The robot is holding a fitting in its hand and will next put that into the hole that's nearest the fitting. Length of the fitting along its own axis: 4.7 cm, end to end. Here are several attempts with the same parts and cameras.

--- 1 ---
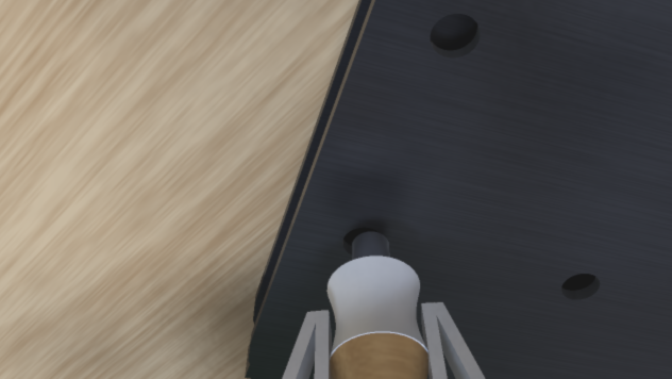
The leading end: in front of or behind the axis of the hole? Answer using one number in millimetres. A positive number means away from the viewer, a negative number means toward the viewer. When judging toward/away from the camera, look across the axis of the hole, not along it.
-1.2
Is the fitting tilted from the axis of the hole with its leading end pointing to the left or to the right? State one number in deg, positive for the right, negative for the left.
0
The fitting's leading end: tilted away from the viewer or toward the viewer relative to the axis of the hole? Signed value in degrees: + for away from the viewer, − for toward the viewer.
0
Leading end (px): x=370, y=244
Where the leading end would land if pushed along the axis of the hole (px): x=369, y=237
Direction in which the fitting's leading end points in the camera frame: [-0.03, -0.52, 0.85]

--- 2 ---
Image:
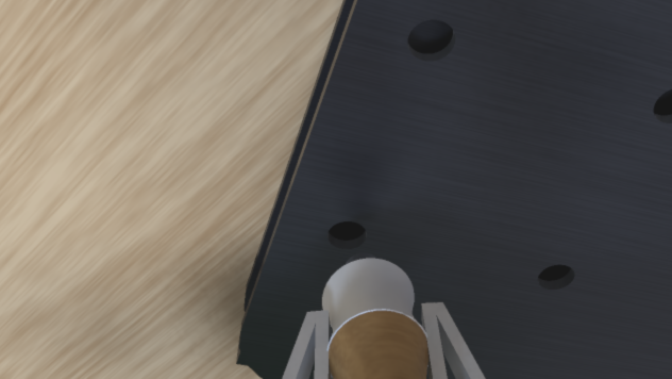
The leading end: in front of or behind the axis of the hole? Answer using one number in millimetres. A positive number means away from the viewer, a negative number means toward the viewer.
0.7
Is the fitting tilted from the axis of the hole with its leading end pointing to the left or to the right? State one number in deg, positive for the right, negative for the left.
-4
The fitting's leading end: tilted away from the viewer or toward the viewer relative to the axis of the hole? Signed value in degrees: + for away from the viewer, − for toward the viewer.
18
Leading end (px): x=362, y=268
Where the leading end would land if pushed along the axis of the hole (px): x=360, y=237
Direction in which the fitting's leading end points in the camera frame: [-0.08, -0.25, 0.97]

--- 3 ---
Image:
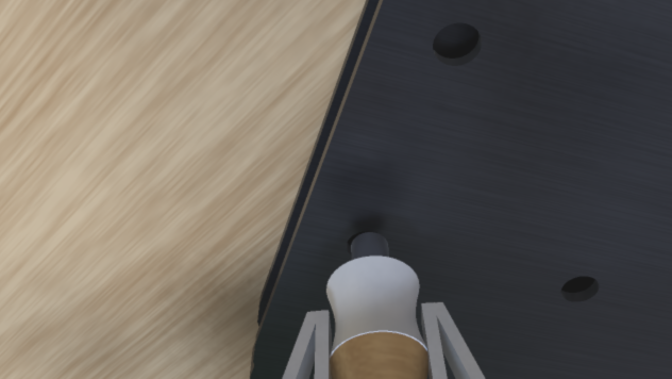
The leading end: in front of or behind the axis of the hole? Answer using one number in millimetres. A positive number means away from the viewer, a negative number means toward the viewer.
-3.3
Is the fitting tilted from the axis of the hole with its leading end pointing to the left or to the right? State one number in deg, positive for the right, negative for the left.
0
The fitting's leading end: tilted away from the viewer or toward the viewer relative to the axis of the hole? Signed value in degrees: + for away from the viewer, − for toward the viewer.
1
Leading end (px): x=369, y=245
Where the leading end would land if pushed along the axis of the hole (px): x=368, y=233
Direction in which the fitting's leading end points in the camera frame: [-0.04, -0.52, 0.86]
